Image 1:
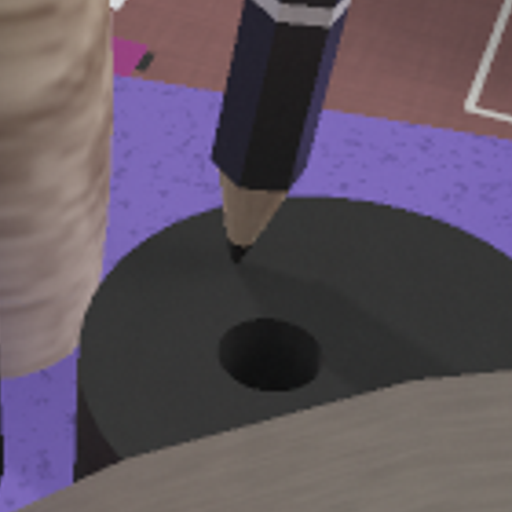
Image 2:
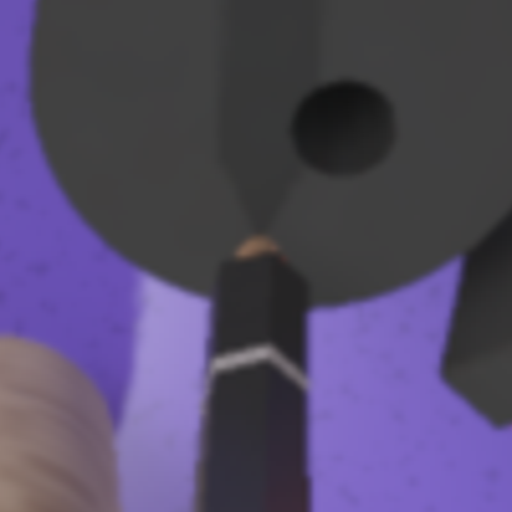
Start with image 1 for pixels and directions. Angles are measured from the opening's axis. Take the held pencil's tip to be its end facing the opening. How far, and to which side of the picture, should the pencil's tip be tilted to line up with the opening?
5° to the right

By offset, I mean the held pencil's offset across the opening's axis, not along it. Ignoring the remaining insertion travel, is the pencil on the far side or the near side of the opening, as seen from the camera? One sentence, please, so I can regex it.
It is on the far side.

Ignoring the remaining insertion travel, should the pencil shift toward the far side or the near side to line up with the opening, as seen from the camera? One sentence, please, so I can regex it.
It should shift toward the near side.

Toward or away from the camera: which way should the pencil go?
Toward the camera

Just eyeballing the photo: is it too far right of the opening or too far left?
It's too far left.

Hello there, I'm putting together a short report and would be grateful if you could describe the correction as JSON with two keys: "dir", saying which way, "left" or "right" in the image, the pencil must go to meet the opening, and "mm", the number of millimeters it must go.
{"dir": "right", "mm": 3.7}

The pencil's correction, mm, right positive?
3.7 mm
